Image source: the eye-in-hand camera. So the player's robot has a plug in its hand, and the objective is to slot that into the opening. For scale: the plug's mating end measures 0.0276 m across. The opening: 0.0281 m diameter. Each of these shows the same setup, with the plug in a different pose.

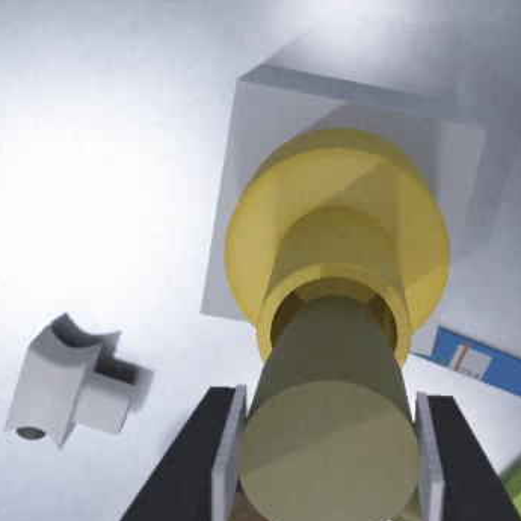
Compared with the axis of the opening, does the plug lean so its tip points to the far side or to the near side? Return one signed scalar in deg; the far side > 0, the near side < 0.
0
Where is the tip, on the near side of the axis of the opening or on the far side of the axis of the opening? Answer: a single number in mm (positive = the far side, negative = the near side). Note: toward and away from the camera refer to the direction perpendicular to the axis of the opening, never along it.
0.0
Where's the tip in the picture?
(333, 338)

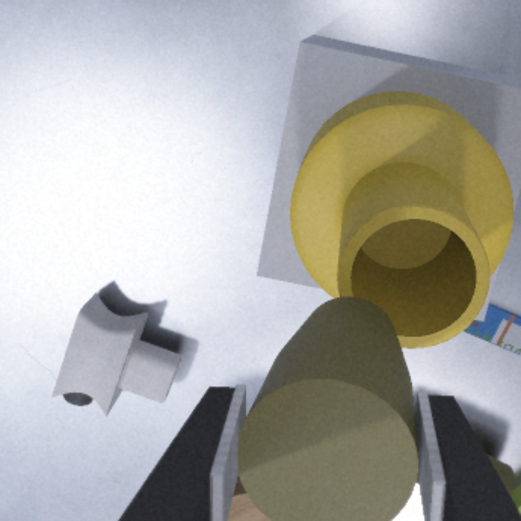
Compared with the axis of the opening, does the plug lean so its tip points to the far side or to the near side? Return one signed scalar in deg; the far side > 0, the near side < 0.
1
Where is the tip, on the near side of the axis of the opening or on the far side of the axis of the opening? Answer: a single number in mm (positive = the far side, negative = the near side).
10.6
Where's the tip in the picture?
(349, 340)

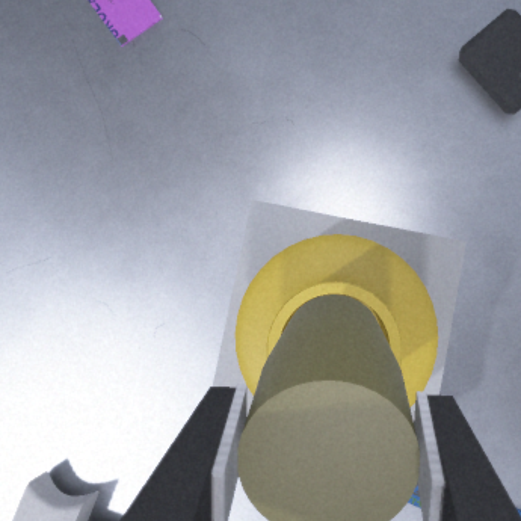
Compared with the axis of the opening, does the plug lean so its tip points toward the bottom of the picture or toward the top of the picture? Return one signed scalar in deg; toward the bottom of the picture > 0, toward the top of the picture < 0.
-21
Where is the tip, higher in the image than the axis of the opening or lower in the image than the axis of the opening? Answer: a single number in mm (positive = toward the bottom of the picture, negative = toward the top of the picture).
-4.5
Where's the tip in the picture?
(333, 338)

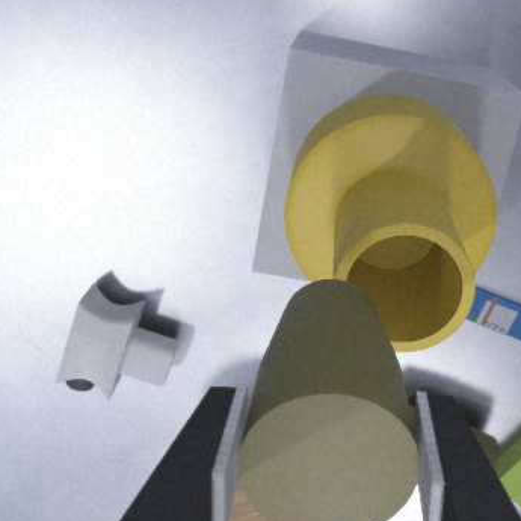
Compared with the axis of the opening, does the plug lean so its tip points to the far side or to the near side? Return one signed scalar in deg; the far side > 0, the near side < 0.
-4
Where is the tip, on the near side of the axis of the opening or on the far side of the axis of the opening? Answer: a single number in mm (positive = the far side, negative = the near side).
-1.9
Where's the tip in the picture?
(330, 321)

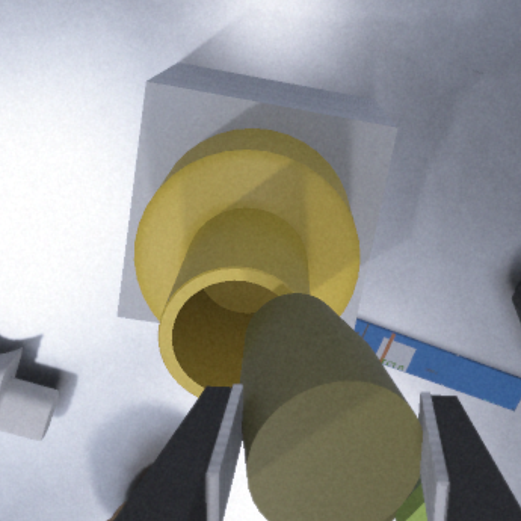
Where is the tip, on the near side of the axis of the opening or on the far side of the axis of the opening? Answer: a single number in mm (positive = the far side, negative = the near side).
-3.4
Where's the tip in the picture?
(292, 337)

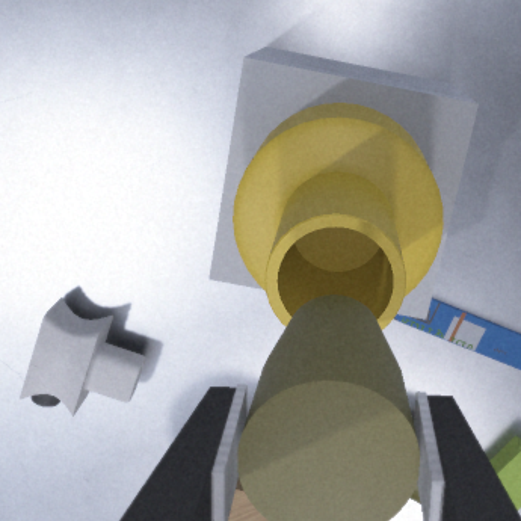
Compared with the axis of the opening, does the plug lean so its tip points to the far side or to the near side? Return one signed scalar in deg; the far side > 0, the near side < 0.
0
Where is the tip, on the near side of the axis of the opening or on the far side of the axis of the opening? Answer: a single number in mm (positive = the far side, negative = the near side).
5.8
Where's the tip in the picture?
(333, 338)

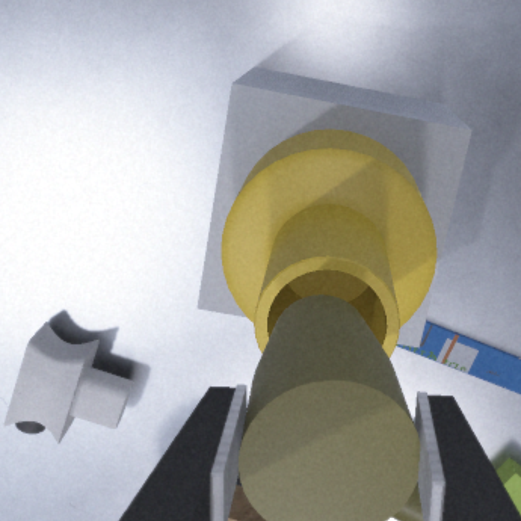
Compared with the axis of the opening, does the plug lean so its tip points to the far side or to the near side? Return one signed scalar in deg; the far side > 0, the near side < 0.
0
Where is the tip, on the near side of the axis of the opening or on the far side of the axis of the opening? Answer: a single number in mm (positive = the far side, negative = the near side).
-2.0
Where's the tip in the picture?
(320, 338)

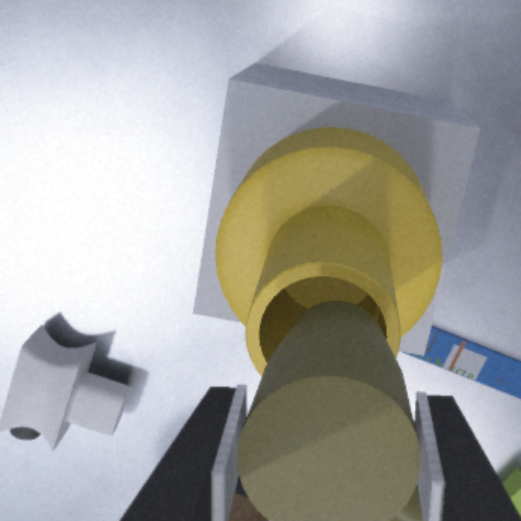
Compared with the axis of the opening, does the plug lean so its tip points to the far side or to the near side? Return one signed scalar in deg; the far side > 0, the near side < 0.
2
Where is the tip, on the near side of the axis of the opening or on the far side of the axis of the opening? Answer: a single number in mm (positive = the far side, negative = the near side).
1.6
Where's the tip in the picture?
(336, 345)
